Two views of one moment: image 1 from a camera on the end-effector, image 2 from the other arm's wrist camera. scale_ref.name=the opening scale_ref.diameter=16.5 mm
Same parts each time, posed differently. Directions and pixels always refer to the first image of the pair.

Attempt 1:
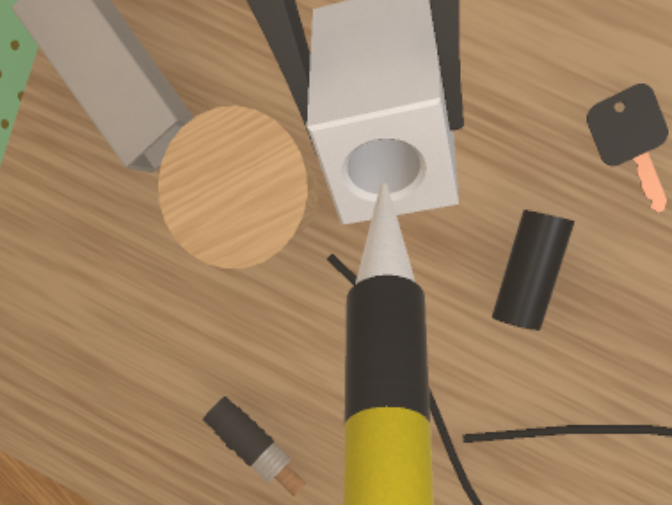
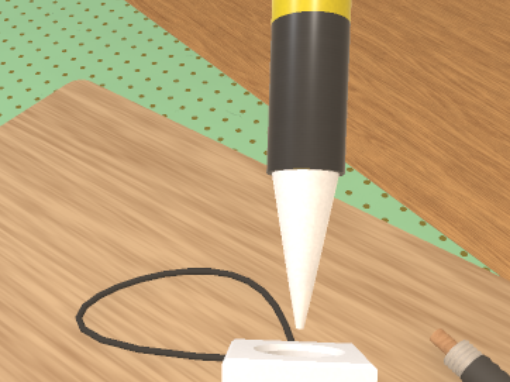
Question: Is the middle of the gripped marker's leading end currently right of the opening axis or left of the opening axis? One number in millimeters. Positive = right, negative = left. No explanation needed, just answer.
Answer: 0.0
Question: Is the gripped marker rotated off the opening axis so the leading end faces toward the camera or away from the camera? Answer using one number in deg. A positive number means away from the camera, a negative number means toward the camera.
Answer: 0
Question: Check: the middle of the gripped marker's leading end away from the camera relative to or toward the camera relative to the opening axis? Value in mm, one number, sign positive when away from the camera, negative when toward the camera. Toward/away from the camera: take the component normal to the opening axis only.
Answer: 0.0
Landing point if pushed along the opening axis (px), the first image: (383, 171)

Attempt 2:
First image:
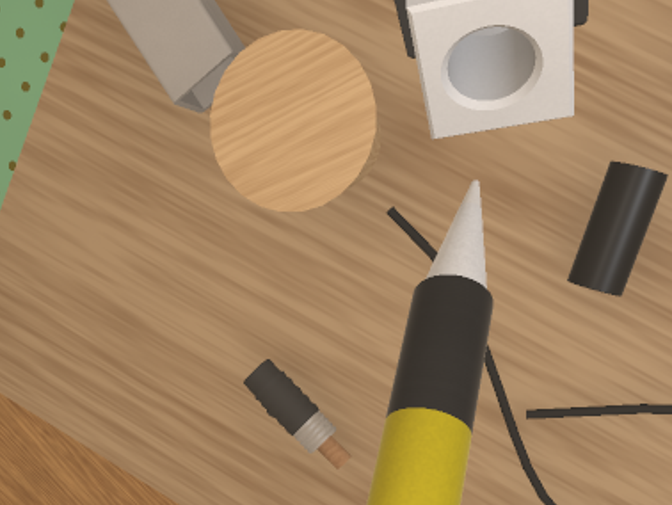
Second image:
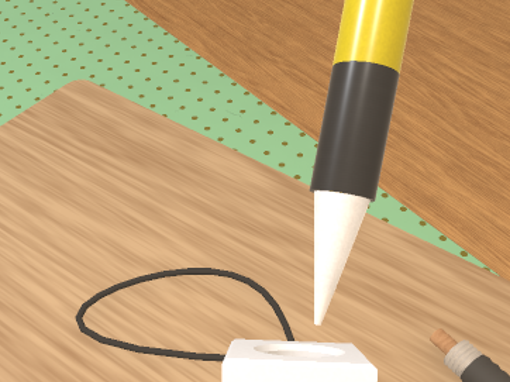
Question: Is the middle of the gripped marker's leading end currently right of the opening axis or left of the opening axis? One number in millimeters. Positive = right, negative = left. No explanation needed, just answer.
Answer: -3.6
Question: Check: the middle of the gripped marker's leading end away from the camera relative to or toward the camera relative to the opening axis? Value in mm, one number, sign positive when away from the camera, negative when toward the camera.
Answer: 26.1
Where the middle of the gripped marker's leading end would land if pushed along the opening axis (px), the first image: (475, 173)

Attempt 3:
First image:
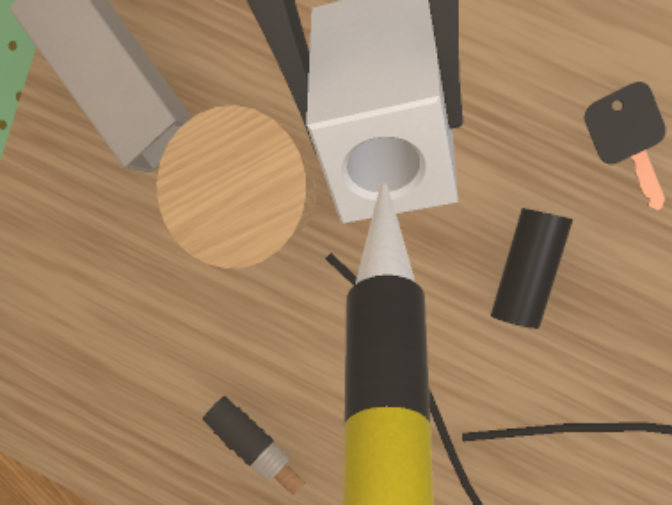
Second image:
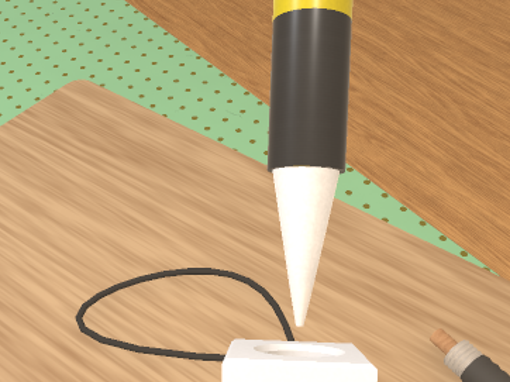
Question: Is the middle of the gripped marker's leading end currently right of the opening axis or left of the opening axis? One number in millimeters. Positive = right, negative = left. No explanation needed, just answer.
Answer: 0.1
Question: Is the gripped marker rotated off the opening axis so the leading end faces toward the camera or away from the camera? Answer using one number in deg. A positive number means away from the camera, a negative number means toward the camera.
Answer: 0
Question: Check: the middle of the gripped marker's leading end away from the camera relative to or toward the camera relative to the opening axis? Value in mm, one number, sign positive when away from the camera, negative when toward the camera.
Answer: 0.0
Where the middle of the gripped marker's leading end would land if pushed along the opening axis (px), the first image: (383, 170)

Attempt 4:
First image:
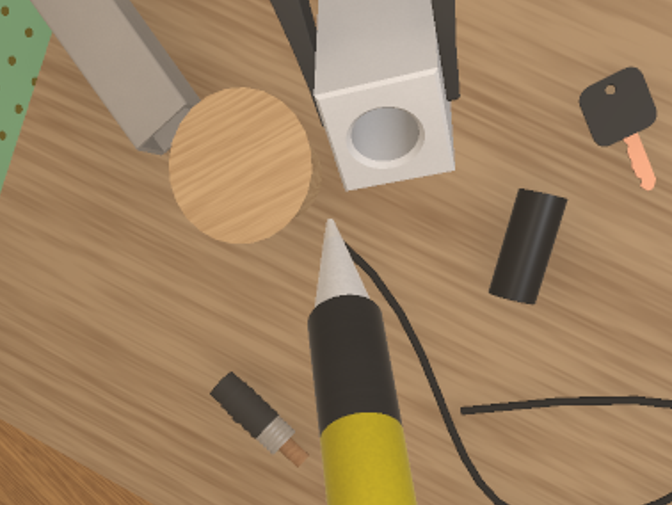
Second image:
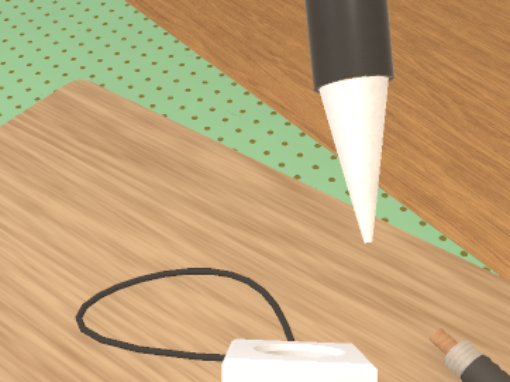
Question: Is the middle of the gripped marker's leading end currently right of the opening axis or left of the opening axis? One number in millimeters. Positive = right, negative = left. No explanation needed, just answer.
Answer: -13.0
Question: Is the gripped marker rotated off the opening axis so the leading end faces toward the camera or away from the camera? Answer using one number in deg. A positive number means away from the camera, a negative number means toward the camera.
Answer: 6
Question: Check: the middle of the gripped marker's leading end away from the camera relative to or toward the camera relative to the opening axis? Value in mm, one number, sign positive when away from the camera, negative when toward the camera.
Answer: 3.8
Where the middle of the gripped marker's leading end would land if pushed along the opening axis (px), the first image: (332, 152)

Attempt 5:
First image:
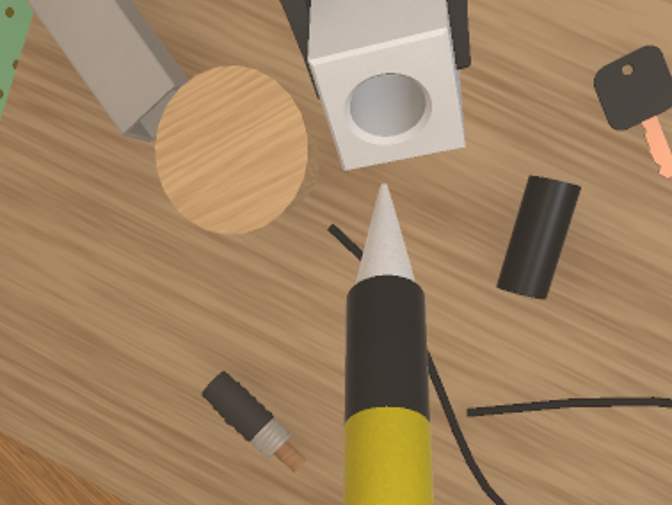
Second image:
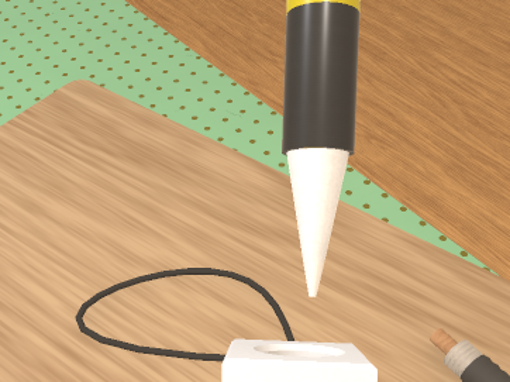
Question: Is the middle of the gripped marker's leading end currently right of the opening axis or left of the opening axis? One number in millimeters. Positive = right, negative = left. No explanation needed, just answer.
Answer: -1.1
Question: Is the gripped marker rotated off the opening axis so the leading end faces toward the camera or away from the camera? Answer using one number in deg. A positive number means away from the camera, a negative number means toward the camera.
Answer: 0
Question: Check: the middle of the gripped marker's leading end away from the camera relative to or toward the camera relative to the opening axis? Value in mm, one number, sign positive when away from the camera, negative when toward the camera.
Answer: 11.7
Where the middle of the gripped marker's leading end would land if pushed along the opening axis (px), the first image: (383, 152)

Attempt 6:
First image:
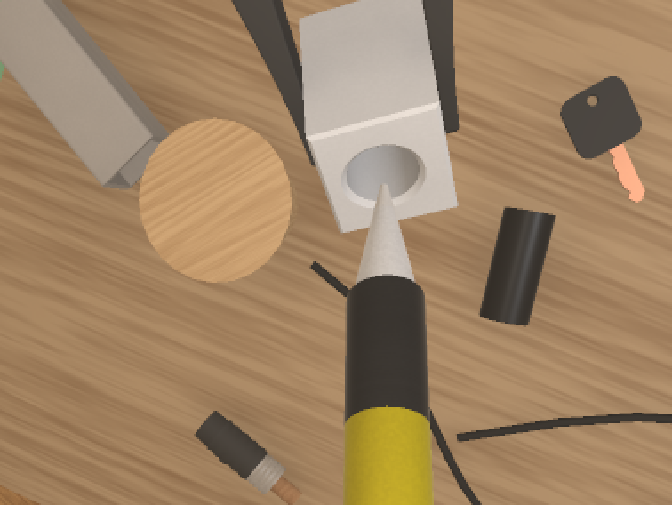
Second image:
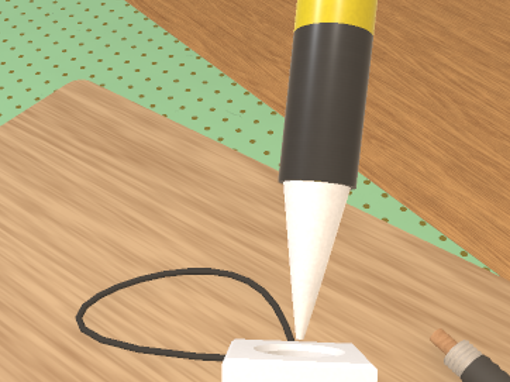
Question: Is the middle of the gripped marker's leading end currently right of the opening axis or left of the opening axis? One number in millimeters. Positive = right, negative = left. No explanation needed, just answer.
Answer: -0.1
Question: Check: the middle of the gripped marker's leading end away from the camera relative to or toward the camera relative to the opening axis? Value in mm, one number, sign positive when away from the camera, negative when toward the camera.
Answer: 0.2
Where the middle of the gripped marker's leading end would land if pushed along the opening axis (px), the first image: (383, 178)
